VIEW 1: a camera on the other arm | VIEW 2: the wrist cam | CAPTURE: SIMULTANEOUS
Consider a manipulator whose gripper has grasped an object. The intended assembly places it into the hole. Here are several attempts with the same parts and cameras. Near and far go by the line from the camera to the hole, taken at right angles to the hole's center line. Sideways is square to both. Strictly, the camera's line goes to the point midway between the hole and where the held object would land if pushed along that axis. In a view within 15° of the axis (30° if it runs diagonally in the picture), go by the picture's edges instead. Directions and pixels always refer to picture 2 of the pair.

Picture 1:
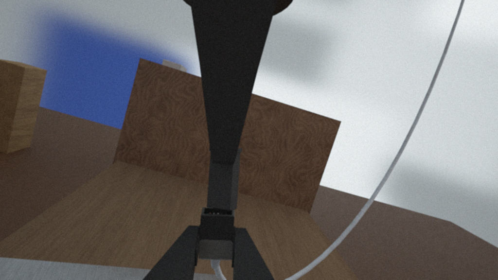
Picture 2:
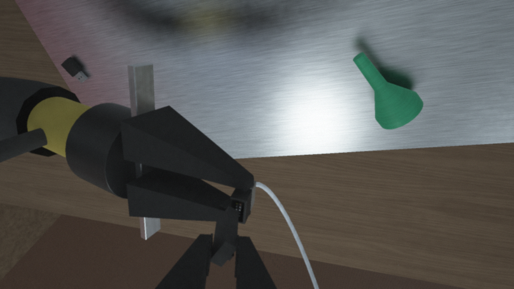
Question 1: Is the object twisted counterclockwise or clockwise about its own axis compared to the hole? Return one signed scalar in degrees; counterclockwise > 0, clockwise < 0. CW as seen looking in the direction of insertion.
-30.4
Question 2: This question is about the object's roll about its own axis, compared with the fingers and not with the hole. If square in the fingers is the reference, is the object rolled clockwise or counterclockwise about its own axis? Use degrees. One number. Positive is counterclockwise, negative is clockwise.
-30.4
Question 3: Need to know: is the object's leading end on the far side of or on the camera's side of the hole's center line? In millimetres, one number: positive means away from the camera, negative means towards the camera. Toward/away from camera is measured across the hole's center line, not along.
3.2
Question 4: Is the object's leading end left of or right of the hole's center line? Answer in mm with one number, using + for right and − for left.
-3.6
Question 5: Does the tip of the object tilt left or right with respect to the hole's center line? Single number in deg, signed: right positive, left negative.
-14.2

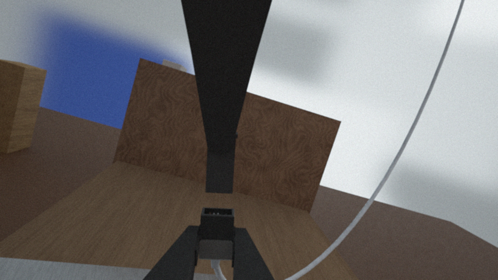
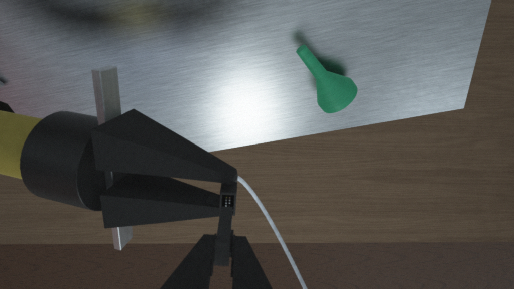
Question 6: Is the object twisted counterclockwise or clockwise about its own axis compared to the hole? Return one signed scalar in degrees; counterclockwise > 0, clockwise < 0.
0.0
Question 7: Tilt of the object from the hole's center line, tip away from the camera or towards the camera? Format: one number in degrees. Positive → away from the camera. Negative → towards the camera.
0.0
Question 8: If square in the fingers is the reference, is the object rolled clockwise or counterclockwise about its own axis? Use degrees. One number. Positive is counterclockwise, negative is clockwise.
0.0
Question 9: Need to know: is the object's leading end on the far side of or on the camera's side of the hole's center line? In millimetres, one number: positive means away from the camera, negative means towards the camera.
0.0
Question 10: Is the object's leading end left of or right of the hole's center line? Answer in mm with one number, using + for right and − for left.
0.0
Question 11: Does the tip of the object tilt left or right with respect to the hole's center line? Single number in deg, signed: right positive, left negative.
0.0

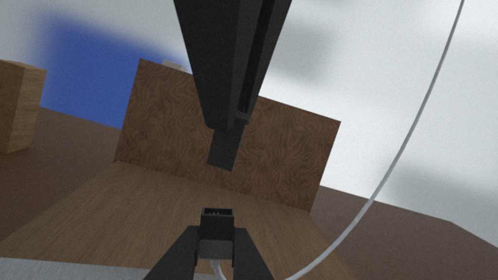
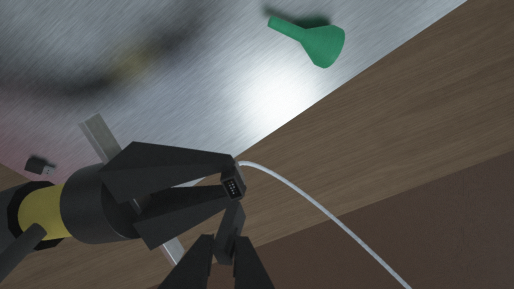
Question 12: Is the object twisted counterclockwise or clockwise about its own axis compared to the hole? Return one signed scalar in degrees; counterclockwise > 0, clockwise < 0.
-9.6
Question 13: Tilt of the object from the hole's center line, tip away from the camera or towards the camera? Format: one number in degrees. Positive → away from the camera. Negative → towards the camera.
-18.2
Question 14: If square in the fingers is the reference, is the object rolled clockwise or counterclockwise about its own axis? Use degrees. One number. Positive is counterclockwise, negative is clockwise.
18.3
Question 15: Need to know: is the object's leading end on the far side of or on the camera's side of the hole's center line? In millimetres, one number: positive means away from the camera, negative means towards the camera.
-2.2
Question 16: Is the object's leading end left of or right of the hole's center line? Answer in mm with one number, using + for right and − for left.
4.0
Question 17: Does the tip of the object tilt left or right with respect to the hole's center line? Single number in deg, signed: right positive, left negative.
12.5
